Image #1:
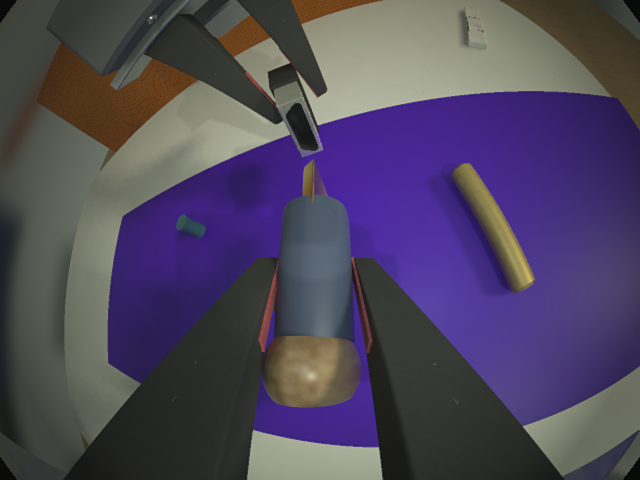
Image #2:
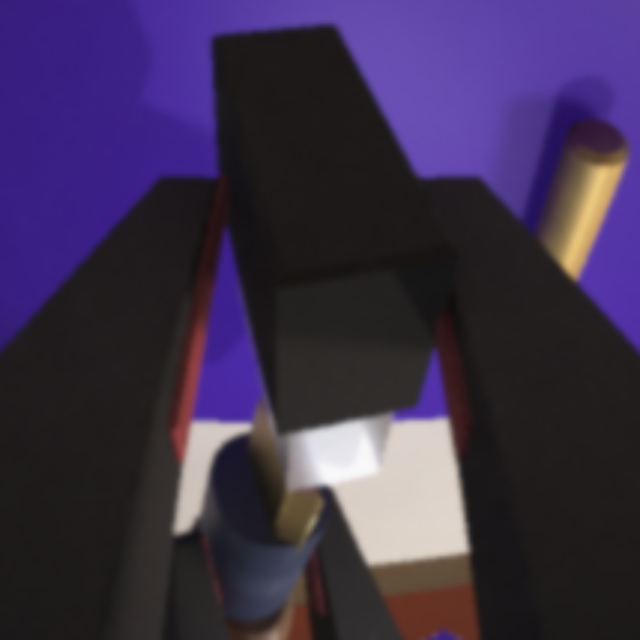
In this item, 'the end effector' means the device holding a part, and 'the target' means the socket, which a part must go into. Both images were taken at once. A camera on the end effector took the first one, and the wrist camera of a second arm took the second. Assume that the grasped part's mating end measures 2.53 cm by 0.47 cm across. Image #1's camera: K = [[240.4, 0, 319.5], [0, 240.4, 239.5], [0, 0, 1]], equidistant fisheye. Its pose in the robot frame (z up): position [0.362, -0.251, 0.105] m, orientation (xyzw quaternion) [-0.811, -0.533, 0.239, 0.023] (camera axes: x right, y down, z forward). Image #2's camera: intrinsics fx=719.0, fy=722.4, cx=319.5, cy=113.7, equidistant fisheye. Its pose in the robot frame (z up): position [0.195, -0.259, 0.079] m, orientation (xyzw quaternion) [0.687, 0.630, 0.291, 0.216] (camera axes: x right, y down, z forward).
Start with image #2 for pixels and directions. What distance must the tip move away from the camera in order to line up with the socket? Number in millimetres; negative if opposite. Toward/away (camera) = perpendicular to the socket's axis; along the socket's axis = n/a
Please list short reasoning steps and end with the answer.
Image #2: tip at (287, 439), socket at (301, 374)
Image #1: tip at (317, 183), socket at (302, 130)
Let g be the gap along the axis, d the offset away from image #2's camera, and s the offset to the right in image #2
s ≈ -1.8 mm
In image #2 it looks 10.9 mm out along the axis: 0.54 g - 0.84 d - 0.01 s = 10.9
In image #1 it looks 20.6 mm out along the axis: 0.59 g + 0.75 d - 0.3 s = 20.6
Solving: g = 27.8 mm, d = 4.9 mm
Answer: -4.9

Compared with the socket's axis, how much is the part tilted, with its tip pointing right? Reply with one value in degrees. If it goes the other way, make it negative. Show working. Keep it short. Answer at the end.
Tip at (287, 439)
50 mm back along its center line: (244, 559)
If it were straight, that would be at (285, 539)
The difference has a component of 39.8 px left
At about 4.62 px/mm, that's 39.8 / 4.62 = 8.6 mm
Its rear end leans asin(8.6 / 50) = 10° that way, so its tip points right
Answer: 10

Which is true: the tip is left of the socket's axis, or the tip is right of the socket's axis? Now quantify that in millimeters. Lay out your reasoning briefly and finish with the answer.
Tip at (287, 439), socket at (301, 374)
Gap along the axis ≈ 27.9 mm
Pushed straight in, it lands at (288, 343)
Its miss has a component of 13.5 px left
Scale that way ≈ 7.68 px/mm
Offset = 13.5 / 7.68 = 1.8 mm
Answer: 1.8 mm left
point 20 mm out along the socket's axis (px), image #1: (310, 159)
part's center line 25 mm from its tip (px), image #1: (316, 242)
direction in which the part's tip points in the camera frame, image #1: [0.00, -0.88, 0.48]
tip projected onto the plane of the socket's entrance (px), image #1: (304, 139)

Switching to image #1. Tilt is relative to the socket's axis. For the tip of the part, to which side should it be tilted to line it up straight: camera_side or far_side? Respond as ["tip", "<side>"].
["tip", "camera_side"]
